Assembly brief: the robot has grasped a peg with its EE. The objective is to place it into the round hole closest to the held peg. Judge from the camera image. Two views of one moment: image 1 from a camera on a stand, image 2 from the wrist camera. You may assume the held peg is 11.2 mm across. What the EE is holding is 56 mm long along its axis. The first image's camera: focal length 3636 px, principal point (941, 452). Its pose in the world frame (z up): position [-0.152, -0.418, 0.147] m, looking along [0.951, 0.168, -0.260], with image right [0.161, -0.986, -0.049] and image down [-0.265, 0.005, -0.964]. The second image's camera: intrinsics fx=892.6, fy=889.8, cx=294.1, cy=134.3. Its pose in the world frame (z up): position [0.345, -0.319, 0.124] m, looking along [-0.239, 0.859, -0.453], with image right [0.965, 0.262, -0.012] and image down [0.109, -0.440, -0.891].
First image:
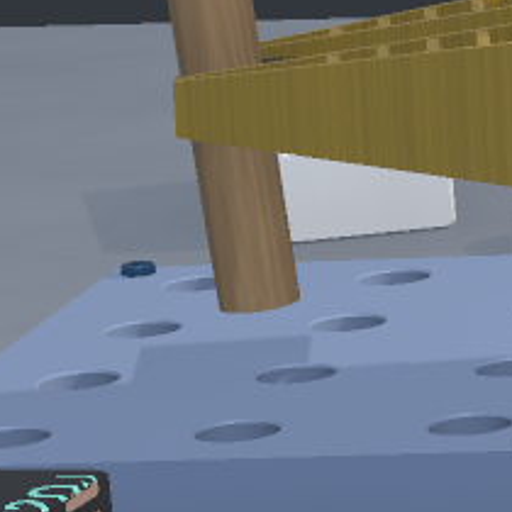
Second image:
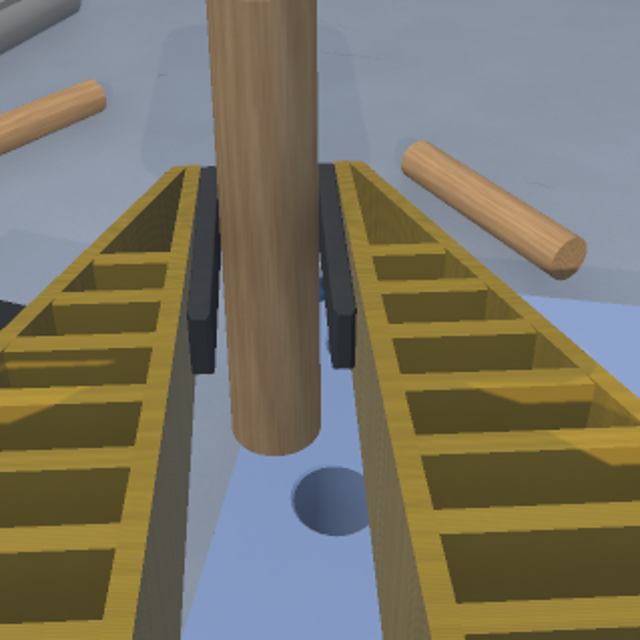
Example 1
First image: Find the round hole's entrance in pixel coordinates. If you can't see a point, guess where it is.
(237, 430)
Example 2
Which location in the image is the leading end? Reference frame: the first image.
(259, 303)
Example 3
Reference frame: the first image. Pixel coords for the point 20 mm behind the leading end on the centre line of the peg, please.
(236, 162)
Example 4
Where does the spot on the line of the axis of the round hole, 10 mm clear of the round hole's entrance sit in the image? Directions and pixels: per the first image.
(230, 362)
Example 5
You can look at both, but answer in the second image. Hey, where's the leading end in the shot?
(276, 424)
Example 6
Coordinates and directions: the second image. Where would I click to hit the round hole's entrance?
(335, 497)
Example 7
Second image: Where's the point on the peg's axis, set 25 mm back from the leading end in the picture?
(270, 253)
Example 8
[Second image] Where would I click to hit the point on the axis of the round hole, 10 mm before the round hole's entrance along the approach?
(336, 446)
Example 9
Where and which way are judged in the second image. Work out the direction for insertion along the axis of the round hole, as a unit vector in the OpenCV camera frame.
[0.01, 0.89, 0.45]
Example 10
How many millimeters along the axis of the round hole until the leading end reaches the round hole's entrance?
19.9 mm
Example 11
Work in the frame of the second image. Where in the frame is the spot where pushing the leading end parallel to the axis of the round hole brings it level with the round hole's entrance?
(279, 532)
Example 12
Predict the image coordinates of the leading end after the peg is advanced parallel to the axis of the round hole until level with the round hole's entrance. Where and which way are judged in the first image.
(273, 441)
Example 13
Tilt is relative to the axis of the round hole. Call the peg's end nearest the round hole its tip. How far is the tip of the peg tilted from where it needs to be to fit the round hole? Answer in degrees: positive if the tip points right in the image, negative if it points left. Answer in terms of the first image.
+3°
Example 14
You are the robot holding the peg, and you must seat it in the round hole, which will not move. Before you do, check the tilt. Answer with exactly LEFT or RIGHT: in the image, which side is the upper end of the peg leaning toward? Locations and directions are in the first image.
LEFT
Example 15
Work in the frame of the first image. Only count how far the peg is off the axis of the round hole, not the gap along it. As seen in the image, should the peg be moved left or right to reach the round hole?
Left
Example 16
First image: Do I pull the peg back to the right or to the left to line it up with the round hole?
left
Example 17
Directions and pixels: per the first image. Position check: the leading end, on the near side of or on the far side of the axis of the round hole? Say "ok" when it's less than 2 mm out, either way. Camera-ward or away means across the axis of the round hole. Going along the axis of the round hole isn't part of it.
Near side
